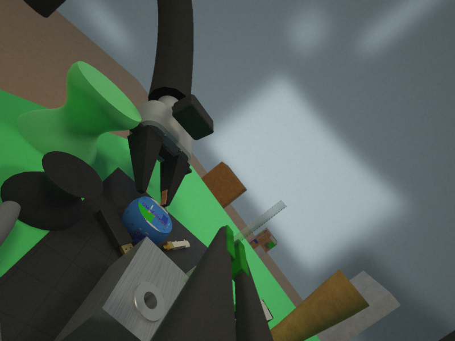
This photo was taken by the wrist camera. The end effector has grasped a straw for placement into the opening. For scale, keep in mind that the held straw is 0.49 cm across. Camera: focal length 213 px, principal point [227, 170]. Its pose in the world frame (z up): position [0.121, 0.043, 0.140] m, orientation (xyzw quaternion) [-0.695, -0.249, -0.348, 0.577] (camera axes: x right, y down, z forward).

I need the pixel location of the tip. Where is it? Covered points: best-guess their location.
[185, 279]
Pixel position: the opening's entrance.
[150, 300]
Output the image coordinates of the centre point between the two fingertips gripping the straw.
[231, 238]
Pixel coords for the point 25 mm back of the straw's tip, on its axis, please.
[215, 255]
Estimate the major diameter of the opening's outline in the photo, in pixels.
18 px
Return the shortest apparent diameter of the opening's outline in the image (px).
12 px
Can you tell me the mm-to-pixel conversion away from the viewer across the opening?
1.2
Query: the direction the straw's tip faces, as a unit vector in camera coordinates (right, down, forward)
[-0.77, 0.63, 0.09]
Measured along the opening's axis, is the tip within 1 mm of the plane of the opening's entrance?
No
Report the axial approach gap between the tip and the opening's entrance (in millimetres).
26.1 mm
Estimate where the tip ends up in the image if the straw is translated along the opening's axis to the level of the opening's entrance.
[153, 303]
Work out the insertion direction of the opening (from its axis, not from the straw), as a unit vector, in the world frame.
[0.00, 0.00, -1.00]
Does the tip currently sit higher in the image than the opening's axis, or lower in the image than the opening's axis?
Lower
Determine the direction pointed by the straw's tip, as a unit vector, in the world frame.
[0.00, 0.00, -1.00]
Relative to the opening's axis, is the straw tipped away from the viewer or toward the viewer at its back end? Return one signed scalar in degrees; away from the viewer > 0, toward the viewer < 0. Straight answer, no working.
0
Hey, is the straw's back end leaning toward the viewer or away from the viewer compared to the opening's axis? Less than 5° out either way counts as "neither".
neither
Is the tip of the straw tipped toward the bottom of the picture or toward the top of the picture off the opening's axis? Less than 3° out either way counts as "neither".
neither
